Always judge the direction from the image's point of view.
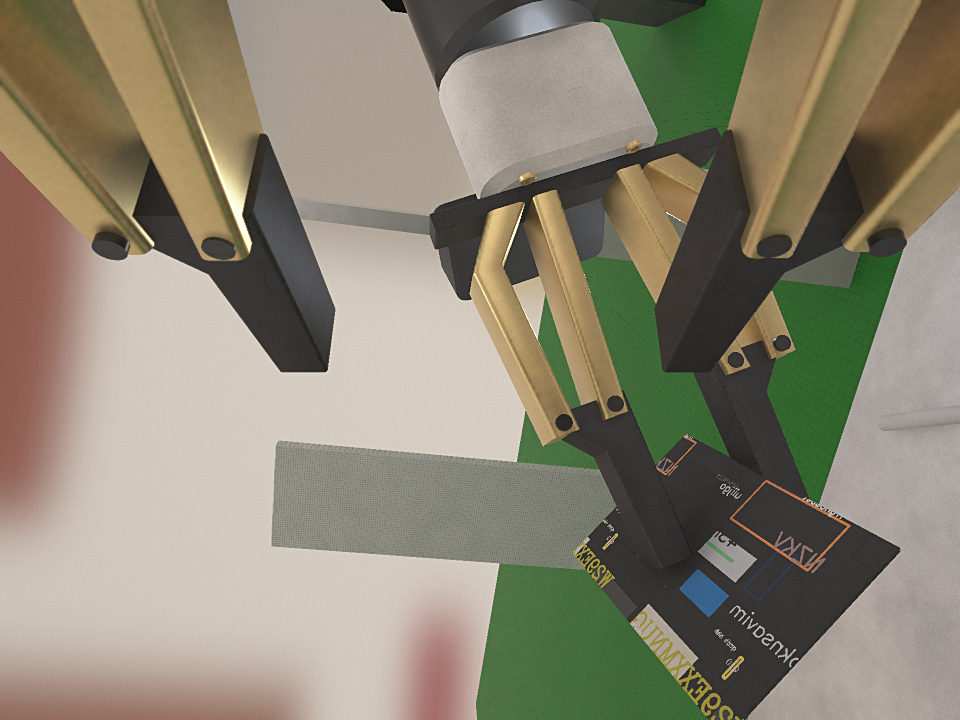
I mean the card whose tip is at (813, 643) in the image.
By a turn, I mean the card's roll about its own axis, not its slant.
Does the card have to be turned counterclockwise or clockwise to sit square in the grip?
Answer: clockwise
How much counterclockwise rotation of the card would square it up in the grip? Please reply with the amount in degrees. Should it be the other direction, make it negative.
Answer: -27
